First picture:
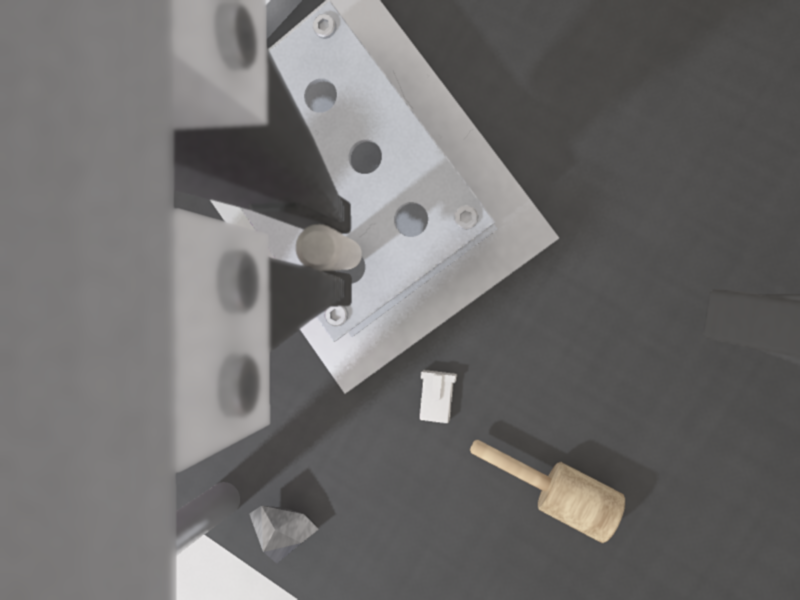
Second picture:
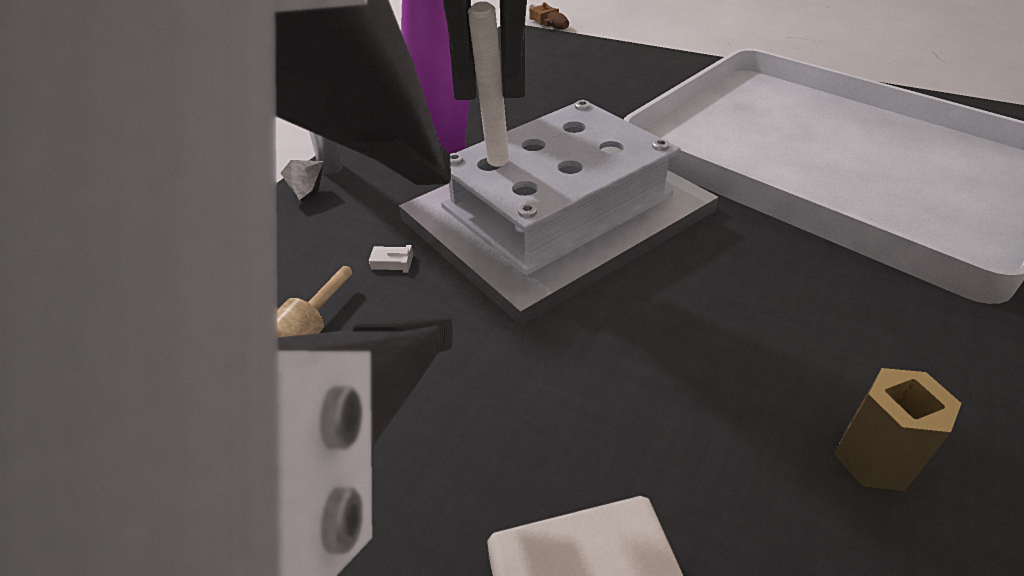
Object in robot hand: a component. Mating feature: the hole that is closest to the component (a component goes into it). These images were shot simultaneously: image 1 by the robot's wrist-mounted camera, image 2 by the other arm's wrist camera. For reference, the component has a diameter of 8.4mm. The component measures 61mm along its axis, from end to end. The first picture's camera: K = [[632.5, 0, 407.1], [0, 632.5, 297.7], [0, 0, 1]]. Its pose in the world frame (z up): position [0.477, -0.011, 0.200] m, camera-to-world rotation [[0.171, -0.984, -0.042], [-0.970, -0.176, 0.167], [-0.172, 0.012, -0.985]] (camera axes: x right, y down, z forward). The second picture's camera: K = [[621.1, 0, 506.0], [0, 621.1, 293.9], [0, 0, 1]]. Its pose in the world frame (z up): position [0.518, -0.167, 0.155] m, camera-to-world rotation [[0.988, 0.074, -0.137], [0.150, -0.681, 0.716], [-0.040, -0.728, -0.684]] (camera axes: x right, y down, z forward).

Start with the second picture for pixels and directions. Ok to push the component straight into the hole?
Not yet. Tilt the component's rear end 2 degrees to the right and 10 degrees further from the camera, pivoting on its leading end. Move the component 4 mm to the left. Then guide it straight in.
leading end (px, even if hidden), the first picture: [346, 254]
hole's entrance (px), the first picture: [348, 266]
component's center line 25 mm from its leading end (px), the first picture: [337, 252]
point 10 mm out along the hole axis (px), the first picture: [338, 265]
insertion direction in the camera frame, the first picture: [0.17, -0.01, 0.99]
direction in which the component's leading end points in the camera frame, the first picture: [-0.01, -0.05, 1.00]
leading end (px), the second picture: [498, 161]
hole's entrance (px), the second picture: [489, 164]
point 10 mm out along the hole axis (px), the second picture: [487, 140]
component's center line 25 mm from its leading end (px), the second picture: [492, 106]
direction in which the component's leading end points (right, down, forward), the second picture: [0.07, 0.59, 0.80]
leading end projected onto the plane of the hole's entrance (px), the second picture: [498, 163]
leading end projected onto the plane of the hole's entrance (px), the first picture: [347, 254]
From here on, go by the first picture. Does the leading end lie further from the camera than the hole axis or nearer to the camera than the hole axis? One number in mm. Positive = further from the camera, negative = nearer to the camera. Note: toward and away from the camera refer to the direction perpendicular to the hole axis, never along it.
1
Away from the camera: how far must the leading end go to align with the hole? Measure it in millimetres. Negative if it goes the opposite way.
-1
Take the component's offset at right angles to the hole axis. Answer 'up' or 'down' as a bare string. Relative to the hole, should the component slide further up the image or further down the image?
down
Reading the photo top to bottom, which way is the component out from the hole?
Toward the top
